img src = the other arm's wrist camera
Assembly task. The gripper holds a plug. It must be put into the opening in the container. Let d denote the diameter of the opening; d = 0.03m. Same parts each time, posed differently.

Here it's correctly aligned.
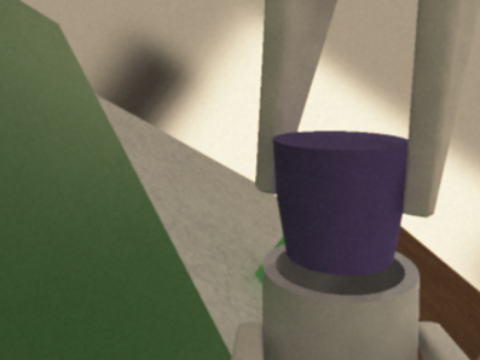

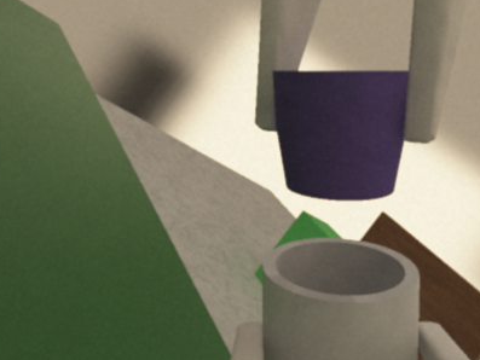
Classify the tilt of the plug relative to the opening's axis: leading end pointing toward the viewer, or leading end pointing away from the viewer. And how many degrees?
0.0°

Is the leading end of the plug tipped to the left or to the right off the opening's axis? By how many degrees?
0.0°

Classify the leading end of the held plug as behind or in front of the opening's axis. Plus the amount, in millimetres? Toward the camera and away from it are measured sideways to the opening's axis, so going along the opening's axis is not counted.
0.0 mm
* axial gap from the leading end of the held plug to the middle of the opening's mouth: 18.7 mm

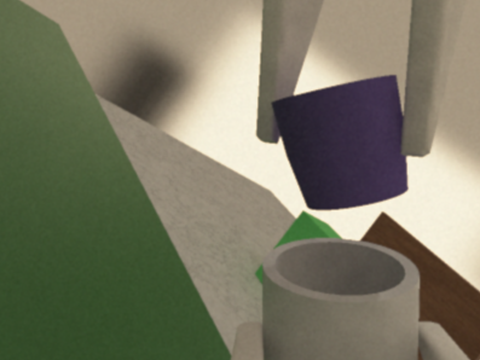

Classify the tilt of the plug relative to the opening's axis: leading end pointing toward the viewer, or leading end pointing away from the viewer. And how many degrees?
toward, 4.9°

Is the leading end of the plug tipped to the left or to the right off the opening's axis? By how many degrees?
right, 13.1°

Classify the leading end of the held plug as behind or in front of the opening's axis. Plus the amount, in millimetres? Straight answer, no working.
behind, 5.9 mm
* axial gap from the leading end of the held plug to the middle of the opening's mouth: 14.8 mm

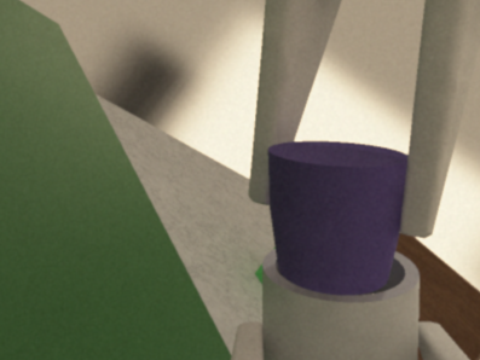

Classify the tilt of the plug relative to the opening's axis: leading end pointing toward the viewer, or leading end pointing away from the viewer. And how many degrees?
away, 0.3°

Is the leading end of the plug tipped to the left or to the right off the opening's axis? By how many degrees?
left, 2.0°

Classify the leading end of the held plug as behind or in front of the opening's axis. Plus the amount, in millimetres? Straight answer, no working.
in front, 3.8 mm
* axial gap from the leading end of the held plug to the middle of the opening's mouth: 0.6 mm
